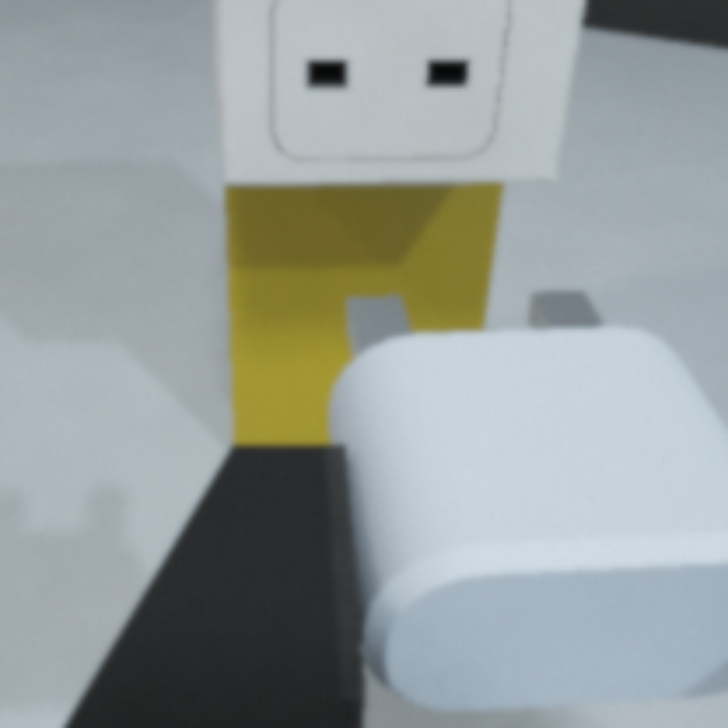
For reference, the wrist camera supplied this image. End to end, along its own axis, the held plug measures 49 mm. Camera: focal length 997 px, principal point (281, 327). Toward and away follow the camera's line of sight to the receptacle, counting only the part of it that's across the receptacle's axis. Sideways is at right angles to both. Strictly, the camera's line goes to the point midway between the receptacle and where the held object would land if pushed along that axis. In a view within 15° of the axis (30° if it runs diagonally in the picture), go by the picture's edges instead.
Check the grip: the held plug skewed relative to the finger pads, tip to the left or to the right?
left

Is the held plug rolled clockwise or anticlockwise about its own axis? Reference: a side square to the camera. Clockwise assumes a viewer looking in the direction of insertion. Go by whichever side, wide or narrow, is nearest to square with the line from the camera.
clockwise

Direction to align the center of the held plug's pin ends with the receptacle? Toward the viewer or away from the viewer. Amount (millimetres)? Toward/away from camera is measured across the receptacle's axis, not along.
toward, 2 mm

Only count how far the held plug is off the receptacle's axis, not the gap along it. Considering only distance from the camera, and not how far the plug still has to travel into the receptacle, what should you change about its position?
Move it closer to the camera

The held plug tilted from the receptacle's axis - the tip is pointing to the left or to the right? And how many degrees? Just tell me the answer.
left, 2 deg

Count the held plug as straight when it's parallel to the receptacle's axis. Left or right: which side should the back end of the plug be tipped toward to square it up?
Left

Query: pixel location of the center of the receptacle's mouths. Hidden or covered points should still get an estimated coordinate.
(387, 74)

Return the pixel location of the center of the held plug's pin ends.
(463, 305)

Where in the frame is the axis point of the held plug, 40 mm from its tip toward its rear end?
(562, 554)

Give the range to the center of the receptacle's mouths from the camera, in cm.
18.8 cm

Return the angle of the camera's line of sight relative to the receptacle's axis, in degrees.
21 deg

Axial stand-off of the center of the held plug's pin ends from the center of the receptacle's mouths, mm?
76 mm

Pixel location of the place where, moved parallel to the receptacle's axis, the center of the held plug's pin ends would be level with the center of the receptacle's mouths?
(389, 82)
